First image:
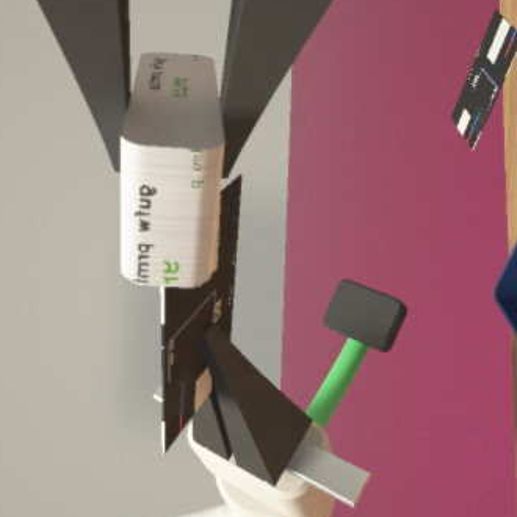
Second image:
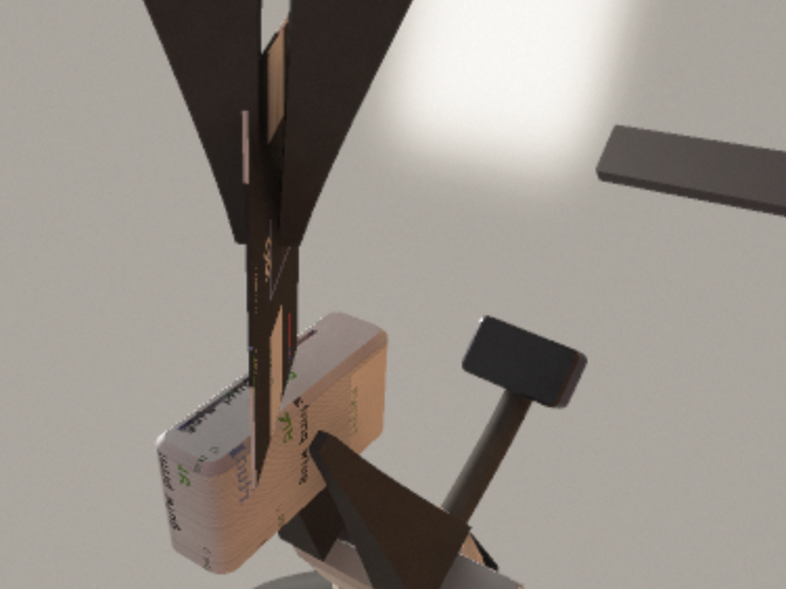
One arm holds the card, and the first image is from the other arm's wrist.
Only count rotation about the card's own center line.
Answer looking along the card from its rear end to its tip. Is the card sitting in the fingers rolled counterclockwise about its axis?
No
